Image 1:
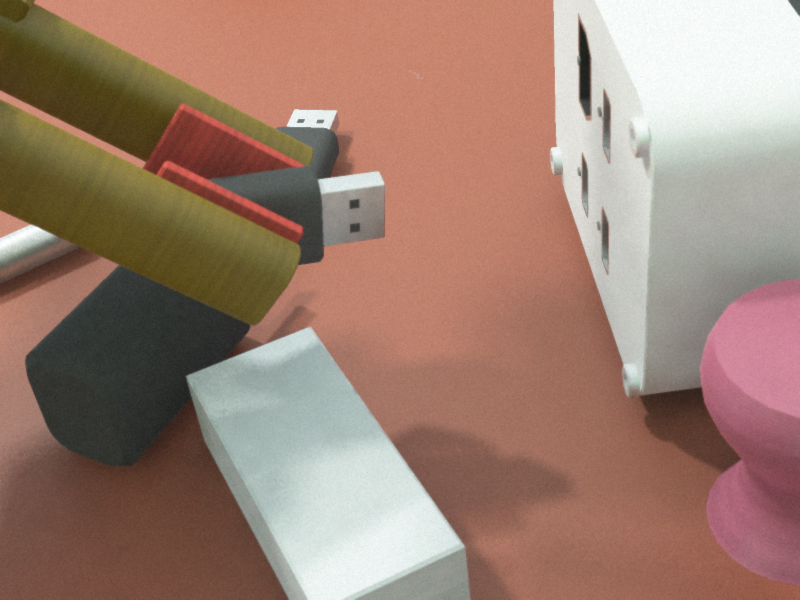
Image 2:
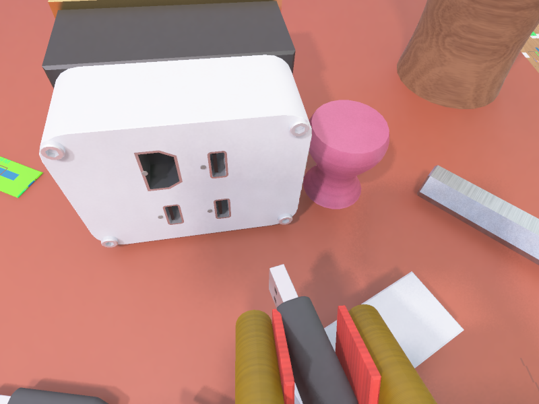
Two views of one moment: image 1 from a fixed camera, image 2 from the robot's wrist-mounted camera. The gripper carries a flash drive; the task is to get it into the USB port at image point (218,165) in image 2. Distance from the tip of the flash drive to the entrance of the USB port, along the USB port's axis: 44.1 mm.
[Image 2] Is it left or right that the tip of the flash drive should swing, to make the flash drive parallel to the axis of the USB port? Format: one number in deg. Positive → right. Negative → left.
+10

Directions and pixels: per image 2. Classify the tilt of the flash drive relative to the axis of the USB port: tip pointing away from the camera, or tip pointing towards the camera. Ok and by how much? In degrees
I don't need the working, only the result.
away, 5 deg

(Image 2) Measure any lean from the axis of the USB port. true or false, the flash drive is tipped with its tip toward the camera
false

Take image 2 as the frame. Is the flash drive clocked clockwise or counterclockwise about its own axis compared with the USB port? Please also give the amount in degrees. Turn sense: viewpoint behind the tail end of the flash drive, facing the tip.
0 deg

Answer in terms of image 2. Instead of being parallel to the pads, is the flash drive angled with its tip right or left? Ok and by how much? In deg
left, 16 deg

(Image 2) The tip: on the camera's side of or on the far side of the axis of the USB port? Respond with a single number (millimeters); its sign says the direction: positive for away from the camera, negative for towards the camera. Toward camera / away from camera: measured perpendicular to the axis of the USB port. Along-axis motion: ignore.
+3.1

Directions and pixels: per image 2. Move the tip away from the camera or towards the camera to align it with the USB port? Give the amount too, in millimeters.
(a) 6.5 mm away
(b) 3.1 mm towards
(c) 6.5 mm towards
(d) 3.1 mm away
b
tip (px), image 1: (382, 204)
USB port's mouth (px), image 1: (606, 126)
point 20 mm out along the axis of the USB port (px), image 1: (502, 140)
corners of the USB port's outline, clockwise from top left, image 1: (604, 90), (610, 104), (609, 161), (603, 146)
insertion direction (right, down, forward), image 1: [0.99, -0.13, 0.01]
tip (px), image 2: (275, 276)
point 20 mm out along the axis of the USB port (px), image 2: (224, 211)
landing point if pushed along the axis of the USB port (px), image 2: (252, 165)
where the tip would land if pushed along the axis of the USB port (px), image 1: (621, 172)
